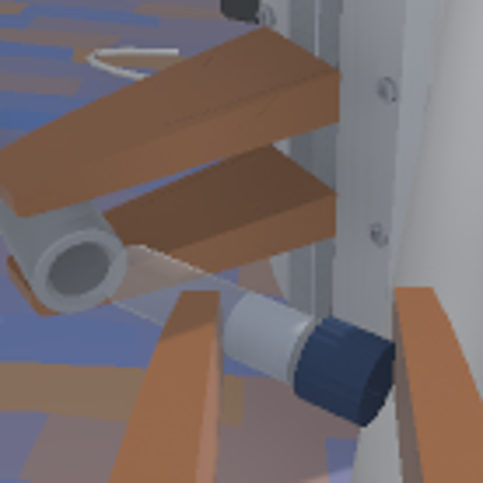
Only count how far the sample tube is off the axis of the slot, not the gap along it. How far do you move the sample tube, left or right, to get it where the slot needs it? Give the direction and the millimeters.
5.7 mm left
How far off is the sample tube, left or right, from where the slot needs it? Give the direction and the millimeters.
5.7 mm right
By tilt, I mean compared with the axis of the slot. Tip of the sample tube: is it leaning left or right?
Left.
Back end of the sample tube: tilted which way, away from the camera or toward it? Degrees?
Away from the camera, 12°
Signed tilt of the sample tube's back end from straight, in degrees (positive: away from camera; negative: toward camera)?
+12°
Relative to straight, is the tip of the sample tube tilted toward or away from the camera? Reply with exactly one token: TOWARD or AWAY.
TOWARD
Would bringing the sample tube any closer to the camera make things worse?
Yes
